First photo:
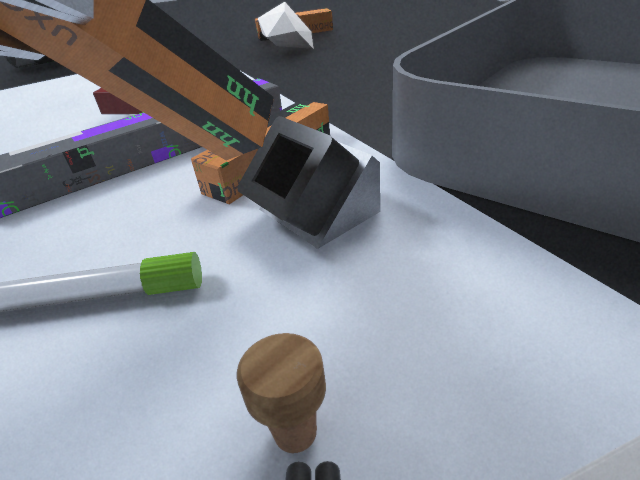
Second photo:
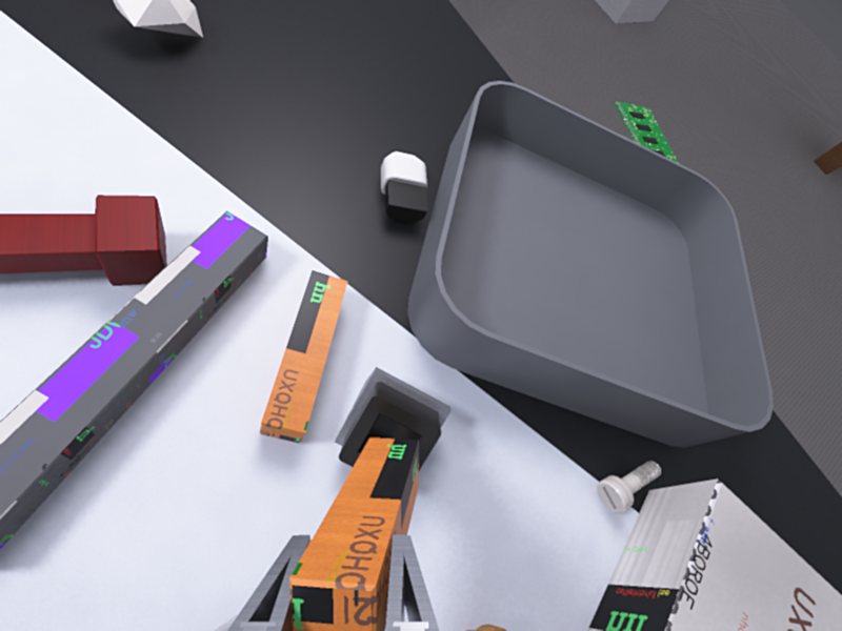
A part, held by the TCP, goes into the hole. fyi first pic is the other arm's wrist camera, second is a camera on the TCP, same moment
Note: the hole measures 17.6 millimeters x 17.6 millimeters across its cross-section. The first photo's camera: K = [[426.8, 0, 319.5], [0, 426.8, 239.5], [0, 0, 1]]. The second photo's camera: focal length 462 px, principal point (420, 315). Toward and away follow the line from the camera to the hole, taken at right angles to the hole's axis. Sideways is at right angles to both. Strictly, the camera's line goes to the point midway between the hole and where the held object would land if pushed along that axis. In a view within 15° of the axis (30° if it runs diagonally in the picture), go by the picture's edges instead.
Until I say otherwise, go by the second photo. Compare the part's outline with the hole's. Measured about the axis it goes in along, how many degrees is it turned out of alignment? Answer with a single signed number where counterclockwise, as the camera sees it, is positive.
+29 degrees
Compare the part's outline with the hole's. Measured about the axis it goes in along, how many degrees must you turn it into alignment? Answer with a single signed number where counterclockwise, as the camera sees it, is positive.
-29 degrees
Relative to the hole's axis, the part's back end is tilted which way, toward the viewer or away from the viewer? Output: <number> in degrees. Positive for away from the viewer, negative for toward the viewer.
-3
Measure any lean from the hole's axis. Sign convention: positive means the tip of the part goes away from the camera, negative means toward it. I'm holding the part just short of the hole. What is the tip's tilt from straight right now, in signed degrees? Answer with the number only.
3
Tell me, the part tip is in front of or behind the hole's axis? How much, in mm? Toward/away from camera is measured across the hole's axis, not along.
In front, 3 mm
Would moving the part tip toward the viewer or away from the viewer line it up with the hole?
Away
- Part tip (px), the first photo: (251, 130)
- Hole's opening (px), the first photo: (281, 165)
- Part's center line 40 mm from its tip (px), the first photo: (117, 40)
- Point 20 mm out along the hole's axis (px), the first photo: (235, 136)
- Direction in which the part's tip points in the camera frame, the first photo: [0.66, 0.34, 0.67]
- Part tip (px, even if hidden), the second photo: (394, 461)
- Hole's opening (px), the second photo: (389, 445)
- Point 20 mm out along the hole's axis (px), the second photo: (385, 473)
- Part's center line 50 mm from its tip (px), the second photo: (358, 555)
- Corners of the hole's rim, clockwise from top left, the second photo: (380, 414), (421, 436), (398, 474), (357, 453)
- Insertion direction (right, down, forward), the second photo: [0.00, -0.19, 0.98]
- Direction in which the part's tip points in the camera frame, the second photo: [0.11, -0.12, 0.99]
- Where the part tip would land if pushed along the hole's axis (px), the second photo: (397, 438)
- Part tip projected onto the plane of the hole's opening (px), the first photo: (288, 156)
